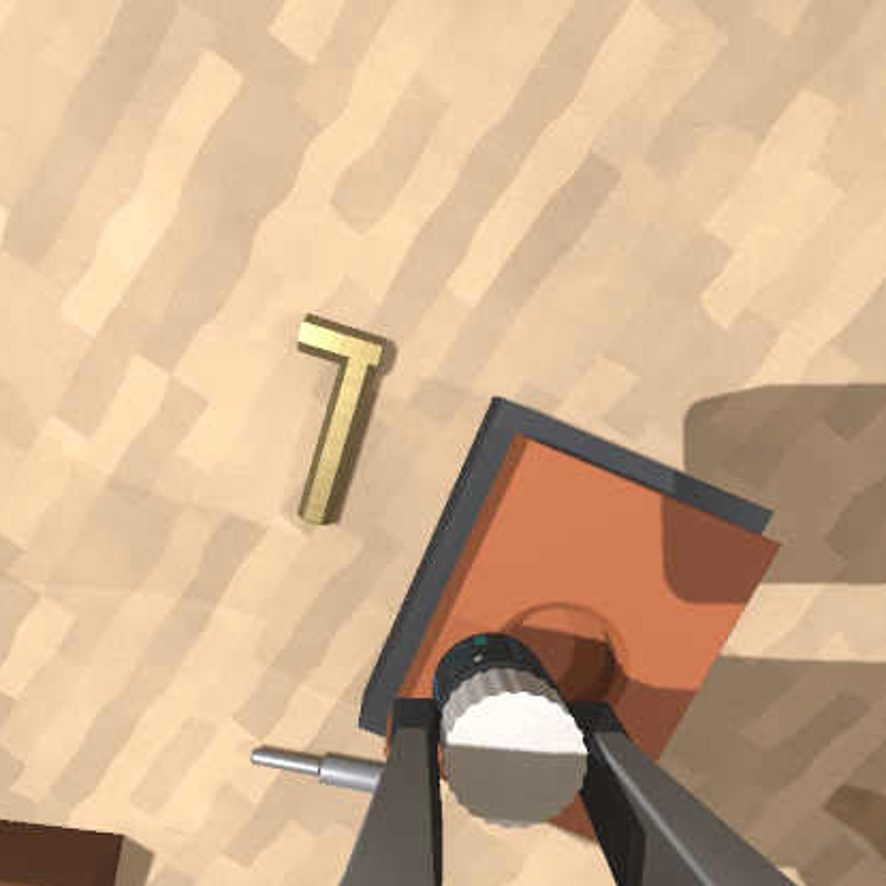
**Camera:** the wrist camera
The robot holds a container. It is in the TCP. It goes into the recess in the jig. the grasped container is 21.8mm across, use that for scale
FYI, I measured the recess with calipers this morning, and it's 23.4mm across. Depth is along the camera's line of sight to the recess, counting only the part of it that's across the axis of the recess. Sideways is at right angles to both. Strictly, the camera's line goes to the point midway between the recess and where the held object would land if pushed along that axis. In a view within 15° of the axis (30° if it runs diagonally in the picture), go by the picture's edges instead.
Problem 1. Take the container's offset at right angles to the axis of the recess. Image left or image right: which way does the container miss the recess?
Image left
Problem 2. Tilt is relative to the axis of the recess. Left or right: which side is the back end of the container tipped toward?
Right
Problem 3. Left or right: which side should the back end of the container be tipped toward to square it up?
Left
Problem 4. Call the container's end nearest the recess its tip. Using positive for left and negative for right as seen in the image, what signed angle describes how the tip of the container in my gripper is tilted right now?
3°
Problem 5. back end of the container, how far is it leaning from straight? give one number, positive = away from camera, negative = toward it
-6°
